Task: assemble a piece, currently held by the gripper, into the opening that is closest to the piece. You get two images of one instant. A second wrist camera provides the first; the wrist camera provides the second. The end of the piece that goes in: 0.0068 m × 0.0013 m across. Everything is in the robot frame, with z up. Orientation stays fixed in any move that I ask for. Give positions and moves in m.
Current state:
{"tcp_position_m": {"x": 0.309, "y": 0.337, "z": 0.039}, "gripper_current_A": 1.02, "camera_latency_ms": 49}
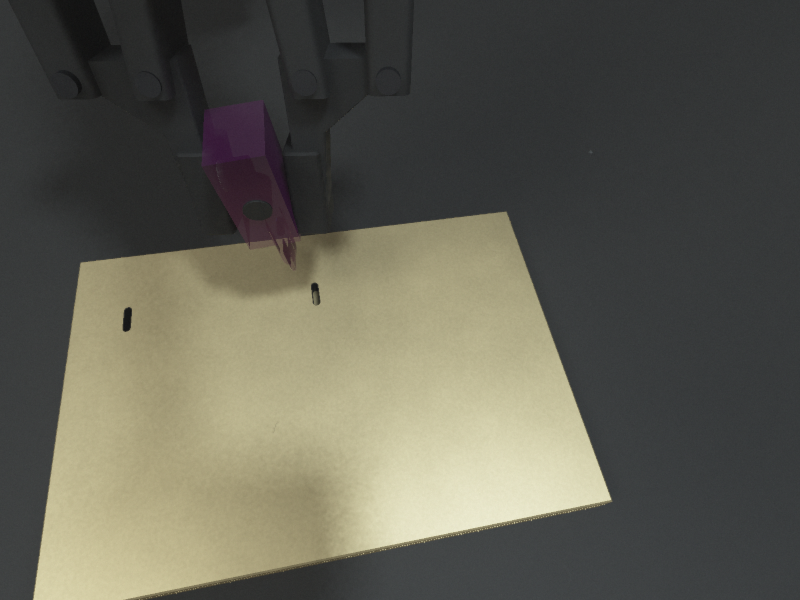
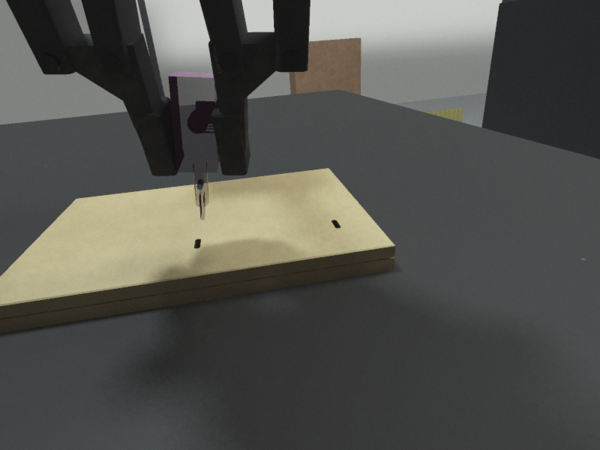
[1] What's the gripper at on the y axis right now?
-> 0.337 m
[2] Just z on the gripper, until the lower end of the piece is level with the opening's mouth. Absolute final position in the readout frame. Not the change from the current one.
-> {"x": 0.309, "y": 0.337, "z": 0.027}
